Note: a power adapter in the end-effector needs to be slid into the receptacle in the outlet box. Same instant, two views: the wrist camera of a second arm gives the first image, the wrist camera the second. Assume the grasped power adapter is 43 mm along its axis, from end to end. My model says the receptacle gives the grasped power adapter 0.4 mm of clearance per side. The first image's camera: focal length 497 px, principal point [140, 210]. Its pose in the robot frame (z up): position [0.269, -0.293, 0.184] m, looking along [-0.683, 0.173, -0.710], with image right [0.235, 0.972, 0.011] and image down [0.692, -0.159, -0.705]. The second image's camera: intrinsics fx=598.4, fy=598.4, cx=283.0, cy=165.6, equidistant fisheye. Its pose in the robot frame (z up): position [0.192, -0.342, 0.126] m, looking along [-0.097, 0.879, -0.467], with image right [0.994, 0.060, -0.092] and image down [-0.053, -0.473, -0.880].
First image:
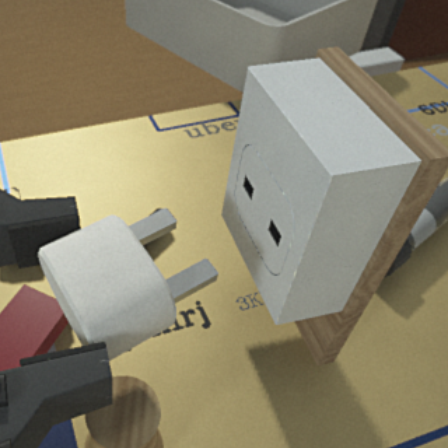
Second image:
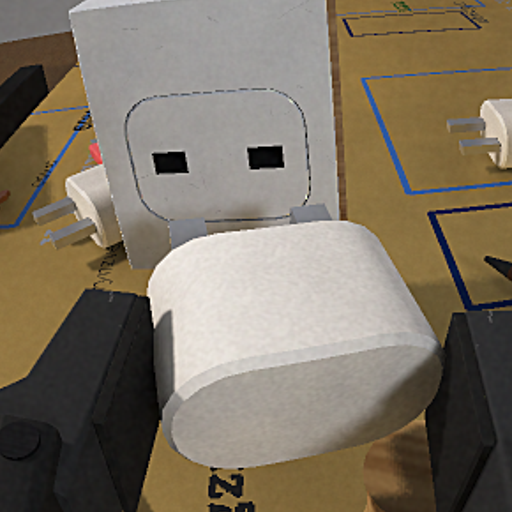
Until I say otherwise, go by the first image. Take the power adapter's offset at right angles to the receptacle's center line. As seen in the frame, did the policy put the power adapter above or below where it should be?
Below
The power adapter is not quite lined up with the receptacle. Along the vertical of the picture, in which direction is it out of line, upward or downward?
Downward
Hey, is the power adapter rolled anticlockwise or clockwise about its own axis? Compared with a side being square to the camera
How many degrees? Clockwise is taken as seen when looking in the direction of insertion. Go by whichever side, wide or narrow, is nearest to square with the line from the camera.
27° anticlockwise
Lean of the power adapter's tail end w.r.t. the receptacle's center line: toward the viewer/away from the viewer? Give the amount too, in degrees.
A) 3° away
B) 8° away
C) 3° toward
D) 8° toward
D
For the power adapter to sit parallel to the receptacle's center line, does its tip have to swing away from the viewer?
No
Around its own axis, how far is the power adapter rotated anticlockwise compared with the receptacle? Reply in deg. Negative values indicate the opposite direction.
-7
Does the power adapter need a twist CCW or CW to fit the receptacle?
It needs a 7° twist CCW.
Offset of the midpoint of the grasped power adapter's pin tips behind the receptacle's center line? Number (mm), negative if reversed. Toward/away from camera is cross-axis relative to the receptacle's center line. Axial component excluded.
-8.1
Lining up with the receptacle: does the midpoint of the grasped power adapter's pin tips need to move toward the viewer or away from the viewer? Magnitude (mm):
8.1 mm away
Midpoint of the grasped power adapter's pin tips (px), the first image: [191, 242]
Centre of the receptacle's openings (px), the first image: [260, 209]
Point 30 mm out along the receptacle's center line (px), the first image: [175, 223]
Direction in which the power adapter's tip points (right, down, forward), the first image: [0.86, -0.41, 0.31]
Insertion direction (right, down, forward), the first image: [0.97, -0.16, 0.17]
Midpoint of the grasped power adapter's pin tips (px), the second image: [247, 219]
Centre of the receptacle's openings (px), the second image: [217, 160]
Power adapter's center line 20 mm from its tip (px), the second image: [272, 294]
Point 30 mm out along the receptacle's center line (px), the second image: [191, 237]
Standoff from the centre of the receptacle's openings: 27.8 mm
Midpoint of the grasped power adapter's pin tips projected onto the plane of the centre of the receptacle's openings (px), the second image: [261, 150]
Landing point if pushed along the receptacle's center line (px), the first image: [274, 227]
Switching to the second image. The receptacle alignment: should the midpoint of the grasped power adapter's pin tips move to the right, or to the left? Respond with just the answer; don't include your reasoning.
Left
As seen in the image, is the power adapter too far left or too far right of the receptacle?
Too far right
